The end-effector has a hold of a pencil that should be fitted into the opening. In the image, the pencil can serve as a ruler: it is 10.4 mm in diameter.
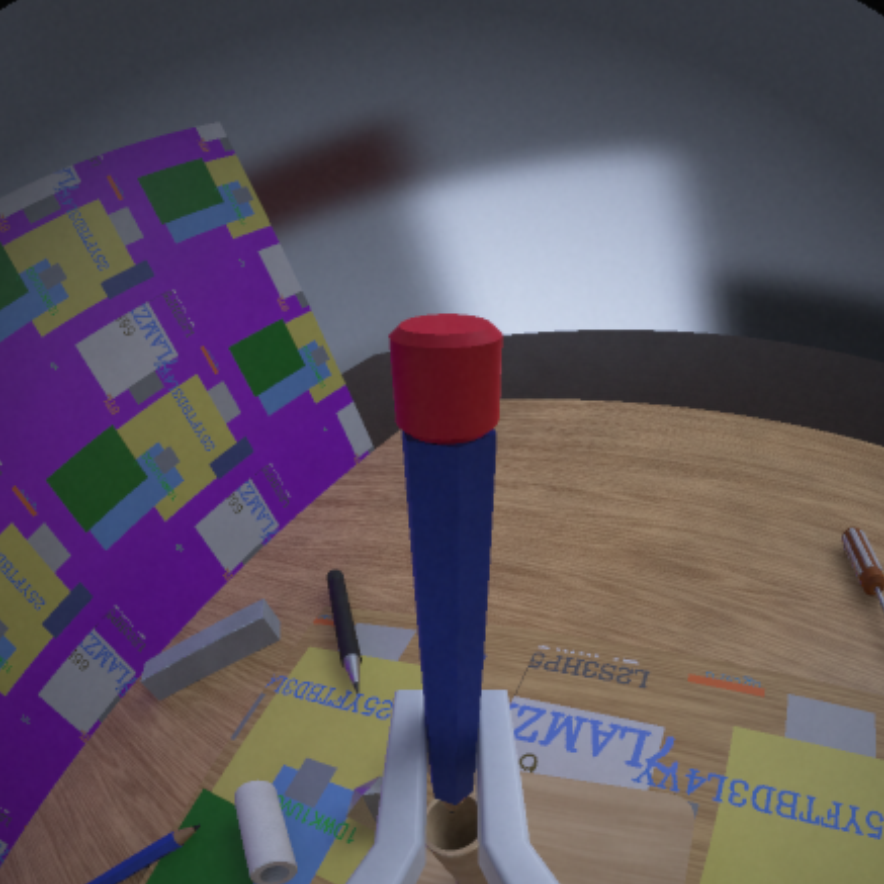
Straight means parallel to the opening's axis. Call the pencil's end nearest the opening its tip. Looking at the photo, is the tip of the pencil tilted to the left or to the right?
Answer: To the left.

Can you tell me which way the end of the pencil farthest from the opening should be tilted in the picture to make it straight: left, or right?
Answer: Left

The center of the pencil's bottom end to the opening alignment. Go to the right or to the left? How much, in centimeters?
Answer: 0.08 cm left

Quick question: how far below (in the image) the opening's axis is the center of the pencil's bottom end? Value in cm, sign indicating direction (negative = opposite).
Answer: -0.07

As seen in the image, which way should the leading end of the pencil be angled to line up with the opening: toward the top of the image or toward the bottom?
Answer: bottom

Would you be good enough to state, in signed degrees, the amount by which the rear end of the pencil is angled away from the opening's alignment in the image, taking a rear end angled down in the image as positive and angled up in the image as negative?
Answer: +5°

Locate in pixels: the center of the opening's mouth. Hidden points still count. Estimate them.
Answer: (454, 821)

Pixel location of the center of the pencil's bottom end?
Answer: (451, 811)

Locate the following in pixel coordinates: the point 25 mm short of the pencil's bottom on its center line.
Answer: (451, 768)

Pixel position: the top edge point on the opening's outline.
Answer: (453, 794)

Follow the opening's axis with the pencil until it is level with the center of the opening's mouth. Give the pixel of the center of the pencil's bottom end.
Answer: (456, 819)
